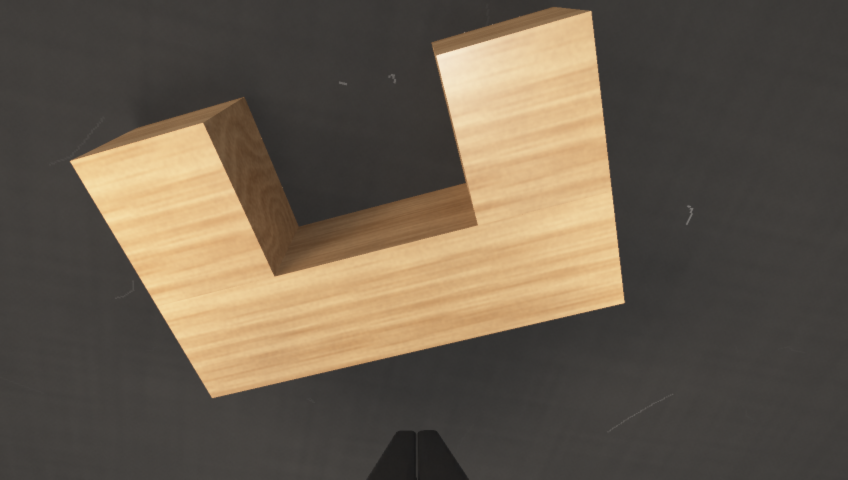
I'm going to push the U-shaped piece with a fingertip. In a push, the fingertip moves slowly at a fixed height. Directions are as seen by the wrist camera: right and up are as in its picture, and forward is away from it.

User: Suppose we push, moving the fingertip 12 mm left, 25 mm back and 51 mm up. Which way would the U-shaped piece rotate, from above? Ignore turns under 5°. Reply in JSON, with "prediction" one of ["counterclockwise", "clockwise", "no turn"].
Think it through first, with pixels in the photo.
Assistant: The push goes from (416, 453) to (341, 214).
In the photo, it goes mostly up.
The center of mass is at (379, 230). Projected to the push's height, it's at (377, 245).
The push's line passes left of the center of mass.
Pushing up, left of the center of mass, turns it clockwise.
Answer: {"prediction": "clockwise"}

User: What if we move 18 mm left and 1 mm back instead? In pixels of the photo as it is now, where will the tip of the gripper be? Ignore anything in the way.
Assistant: (333, 456)
